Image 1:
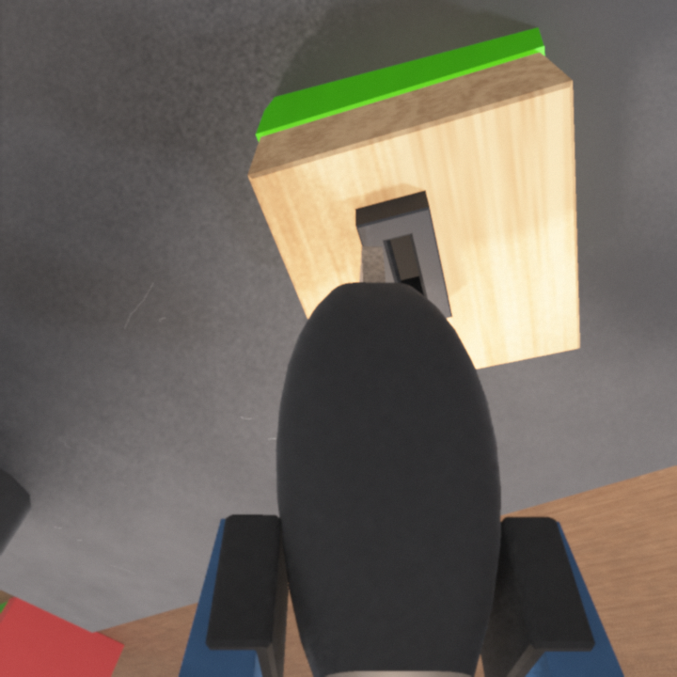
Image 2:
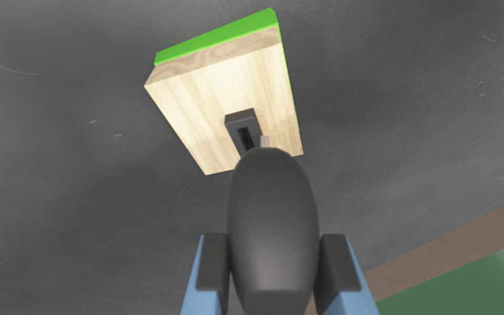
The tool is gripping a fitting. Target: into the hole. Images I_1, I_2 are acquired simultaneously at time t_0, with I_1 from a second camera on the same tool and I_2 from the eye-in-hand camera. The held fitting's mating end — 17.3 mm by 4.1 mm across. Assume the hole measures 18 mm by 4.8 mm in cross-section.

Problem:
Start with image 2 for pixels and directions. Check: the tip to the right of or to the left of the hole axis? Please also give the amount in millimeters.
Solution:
Right, 8 mm
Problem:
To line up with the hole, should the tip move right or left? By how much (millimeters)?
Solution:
Left, 8 mm
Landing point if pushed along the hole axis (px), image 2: (263, 144)
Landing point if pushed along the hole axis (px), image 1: (368, 267)
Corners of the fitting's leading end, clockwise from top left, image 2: (260, 135), (268, 135), (266, 161), (259, 161)
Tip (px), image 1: (369, 278)
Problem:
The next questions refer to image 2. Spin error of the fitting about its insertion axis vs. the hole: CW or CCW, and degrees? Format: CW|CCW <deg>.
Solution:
CW 18
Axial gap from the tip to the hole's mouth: 4 mm
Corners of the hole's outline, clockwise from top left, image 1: (386, 242), (409, 236), (426, 305), (405, 310)
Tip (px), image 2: (263, 149)
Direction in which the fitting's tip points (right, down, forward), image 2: [0.00, -0.61, 0.79]
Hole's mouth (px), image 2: (247, 141)
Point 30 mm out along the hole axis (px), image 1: (421, 371)
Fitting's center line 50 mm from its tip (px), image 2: (270, 234)
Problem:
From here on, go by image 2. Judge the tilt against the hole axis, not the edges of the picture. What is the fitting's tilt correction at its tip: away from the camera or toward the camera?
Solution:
The tip needs 8° toward the camera.
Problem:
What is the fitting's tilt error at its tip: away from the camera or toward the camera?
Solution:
The tip is off by 8° away from the camera.
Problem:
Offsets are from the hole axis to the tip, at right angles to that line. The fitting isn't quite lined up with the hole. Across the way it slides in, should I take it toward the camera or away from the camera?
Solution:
toward
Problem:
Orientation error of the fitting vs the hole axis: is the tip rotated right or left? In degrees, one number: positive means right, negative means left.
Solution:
0
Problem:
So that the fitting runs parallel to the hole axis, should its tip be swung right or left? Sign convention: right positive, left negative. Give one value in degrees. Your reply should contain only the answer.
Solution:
0
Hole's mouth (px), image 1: (407, 275)
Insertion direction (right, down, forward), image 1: [0.01, -0.64, 0.77]
